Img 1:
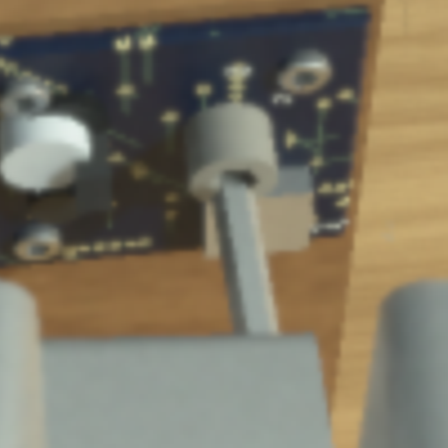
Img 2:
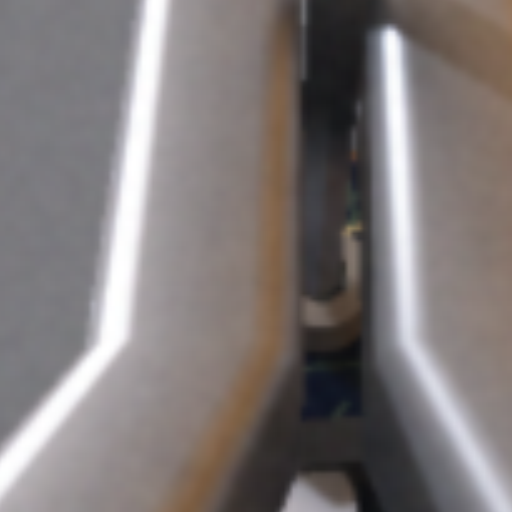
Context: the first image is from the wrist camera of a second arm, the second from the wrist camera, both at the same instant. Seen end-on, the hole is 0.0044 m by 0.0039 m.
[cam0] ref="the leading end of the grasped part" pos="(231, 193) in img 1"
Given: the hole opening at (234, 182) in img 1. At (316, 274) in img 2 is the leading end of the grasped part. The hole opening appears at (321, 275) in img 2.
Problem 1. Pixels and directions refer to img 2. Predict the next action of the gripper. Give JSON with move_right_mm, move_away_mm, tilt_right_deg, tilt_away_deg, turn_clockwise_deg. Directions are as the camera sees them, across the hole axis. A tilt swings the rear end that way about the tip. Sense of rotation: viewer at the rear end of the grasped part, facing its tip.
{"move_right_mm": 0.3, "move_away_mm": 0.4, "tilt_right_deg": -1, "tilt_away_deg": -2, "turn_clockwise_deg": -5}

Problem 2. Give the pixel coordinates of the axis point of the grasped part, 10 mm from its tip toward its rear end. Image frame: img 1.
(249, 296)

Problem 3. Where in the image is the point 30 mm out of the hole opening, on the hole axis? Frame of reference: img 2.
(327, 89)

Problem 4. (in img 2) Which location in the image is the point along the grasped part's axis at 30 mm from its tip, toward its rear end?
(331, 72)

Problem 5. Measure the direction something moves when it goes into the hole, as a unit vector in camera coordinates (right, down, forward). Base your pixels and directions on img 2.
[0.00, 0.56, 0.83]

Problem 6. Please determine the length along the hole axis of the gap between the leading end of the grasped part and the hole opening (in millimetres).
1 mm

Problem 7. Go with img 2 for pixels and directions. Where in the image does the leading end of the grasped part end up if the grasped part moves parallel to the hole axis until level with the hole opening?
(316, 281)

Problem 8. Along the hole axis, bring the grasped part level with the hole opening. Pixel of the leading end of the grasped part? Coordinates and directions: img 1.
(230, 180)
